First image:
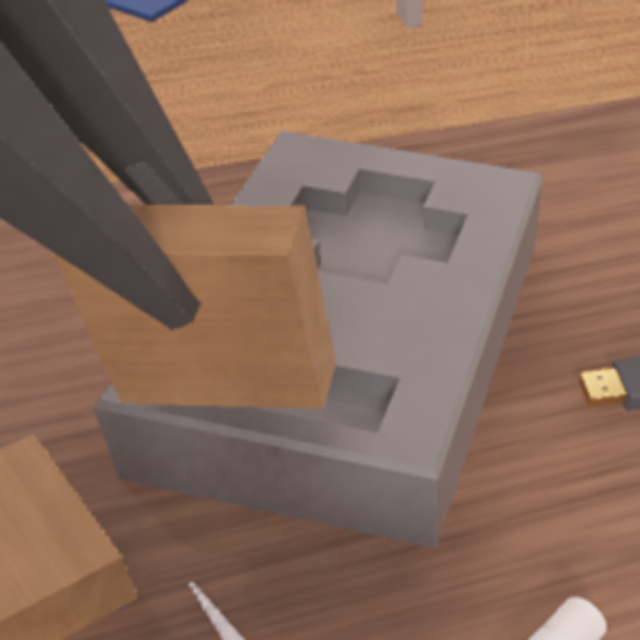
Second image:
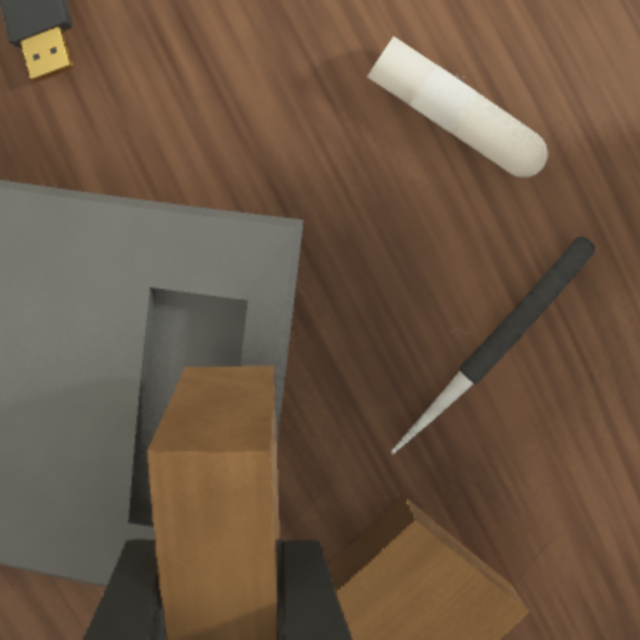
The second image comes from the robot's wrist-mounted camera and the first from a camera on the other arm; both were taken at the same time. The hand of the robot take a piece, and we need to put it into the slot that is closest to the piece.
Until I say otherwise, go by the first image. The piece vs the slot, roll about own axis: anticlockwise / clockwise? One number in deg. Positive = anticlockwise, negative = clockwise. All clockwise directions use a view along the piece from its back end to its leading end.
8
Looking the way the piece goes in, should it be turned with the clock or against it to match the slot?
With it
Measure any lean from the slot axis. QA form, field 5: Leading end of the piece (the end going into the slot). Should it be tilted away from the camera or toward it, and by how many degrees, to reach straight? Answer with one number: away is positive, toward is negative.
2°
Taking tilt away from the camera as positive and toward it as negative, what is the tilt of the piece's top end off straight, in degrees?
+2°
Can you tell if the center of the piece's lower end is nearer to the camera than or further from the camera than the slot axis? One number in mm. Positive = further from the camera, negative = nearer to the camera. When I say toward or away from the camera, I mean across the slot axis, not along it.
-7
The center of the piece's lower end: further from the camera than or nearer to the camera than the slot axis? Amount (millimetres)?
nearer, 7 mm
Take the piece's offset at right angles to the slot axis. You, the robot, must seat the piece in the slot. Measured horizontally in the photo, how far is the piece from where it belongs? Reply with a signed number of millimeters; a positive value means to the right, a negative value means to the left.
-16 mm
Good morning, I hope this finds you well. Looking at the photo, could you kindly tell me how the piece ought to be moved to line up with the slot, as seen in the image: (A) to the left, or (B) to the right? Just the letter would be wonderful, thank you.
B
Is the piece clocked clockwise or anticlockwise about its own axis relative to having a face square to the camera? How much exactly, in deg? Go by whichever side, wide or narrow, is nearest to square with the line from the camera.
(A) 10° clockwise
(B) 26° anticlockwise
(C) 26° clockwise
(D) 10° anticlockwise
C
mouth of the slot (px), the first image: (289, 384)
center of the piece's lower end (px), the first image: (230, 382)
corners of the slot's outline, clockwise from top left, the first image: (207, 339), (400, 377), (377, 433), (176, 391)
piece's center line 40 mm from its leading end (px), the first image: (188, 256)
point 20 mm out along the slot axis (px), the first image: (281, 330)
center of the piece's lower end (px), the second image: (234, 482)
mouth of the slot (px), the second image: (185, 417)
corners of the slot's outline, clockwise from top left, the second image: (150, 287), (248, 300), (221, 536), (128, 522)
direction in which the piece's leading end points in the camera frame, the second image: [-0.02, 0.03, 1.00]
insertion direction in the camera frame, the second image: [-0.03, 0.12, 0.99]
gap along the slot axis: 10 mm
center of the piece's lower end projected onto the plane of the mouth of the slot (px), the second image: (237, 468)
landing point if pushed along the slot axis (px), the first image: (235, 409)
